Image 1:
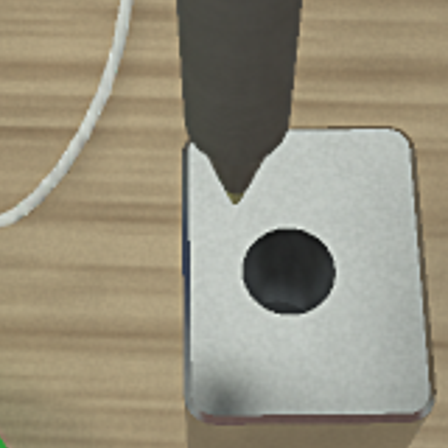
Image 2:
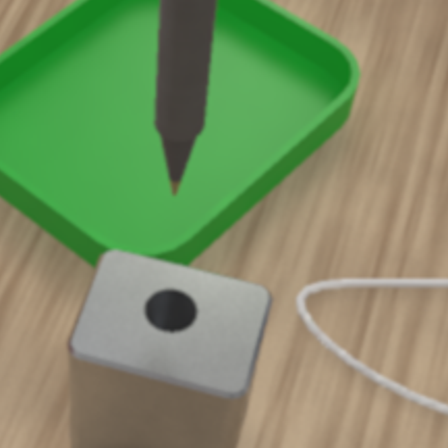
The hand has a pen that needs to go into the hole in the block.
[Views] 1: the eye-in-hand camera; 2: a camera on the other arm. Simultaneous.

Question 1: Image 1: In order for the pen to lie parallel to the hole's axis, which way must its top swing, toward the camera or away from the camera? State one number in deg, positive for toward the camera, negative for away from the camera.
-1
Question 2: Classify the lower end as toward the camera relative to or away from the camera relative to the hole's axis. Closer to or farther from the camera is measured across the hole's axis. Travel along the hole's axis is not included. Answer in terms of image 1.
toward
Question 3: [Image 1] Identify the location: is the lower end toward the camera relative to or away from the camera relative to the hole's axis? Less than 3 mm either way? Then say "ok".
toward
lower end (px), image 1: [235, 200]
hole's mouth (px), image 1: [288, 271]
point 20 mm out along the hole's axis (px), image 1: [298, 211]
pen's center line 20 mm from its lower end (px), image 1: [236, 119]
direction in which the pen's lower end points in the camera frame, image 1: [0.04, 0.37, 0.93]
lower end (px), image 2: [174, 193]
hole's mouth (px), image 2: [170, 310]
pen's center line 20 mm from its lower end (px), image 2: [179, 124]
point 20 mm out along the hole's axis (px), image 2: [176, 256]
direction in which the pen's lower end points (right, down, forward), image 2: [0.02, 0.56, 0.83]
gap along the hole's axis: 31 mm
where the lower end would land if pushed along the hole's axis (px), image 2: [166, 281]
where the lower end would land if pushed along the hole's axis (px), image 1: [230, 295]
